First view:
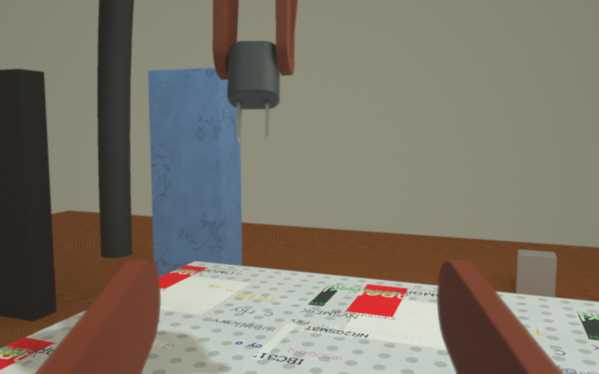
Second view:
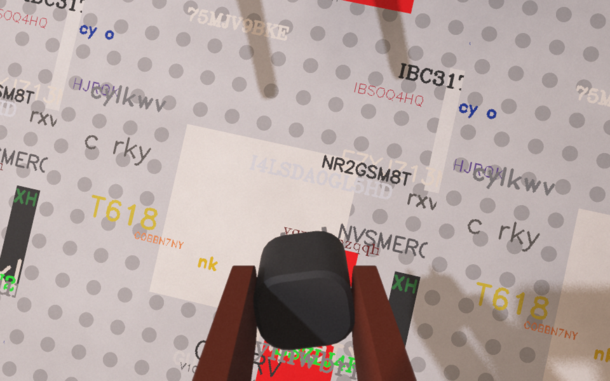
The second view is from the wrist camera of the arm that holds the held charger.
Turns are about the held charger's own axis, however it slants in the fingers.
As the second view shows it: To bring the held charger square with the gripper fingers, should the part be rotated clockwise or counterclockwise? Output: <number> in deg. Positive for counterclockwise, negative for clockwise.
-8

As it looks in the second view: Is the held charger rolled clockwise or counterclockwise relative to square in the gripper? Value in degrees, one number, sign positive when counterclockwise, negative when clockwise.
+8

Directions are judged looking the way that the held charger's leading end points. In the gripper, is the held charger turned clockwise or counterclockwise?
Counterclockwise
